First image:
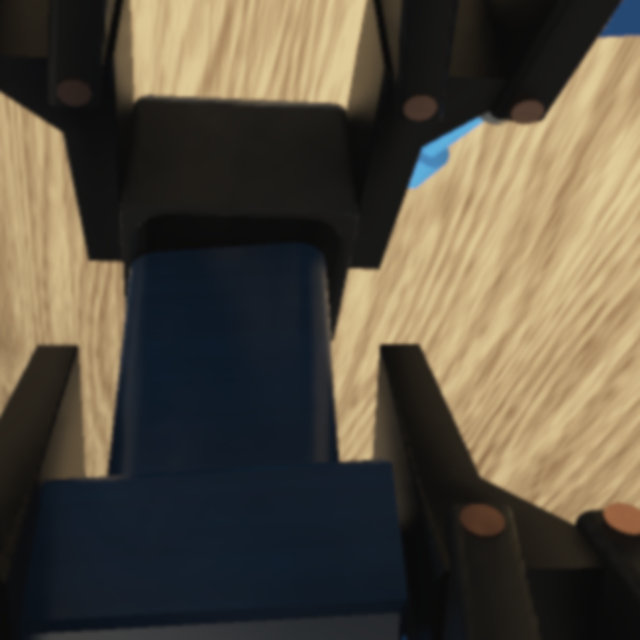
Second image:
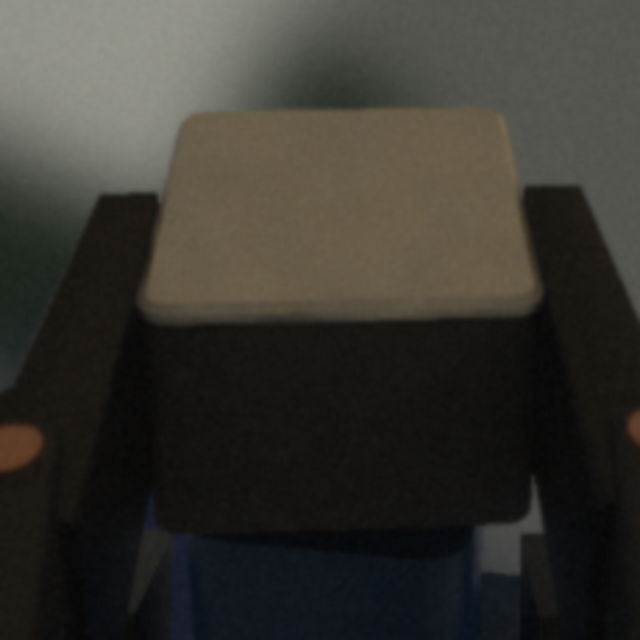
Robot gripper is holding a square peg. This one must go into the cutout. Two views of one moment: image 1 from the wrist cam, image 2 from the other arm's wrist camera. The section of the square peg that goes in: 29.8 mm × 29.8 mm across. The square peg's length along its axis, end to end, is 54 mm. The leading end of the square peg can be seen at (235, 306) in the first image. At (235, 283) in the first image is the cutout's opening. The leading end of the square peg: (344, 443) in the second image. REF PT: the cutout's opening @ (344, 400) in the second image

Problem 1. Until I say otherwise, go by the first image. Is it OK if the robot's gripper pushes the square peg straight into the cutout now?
No. Twist the square peg 9° clockwise, as seen from its back end. Then guide it straight in.

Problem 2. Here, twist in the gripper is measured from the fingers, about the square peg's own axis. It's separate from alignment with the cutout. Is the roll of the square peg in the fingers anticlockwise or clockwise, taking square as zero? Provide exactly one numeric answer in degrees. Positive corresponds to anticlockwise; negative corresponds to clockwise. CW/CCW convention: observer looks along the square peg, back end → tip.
7
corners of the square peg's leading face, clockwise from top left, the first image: (124, 254), (323, 240), (331, 352), (158, 363)
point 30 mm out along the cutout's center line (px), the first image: (233, 455)
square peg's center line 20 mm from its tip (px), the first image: (233, 421)
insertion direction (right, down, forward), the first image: [-0.03, -0.69, 0.72]
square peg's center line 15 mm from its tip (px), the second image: (346, 549)
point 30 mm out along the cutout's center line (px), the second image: (347, 610)
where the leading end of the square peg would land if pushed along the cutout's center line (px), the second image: (344, 405)
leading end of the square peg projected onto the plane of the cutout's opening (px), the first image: (235, 281)
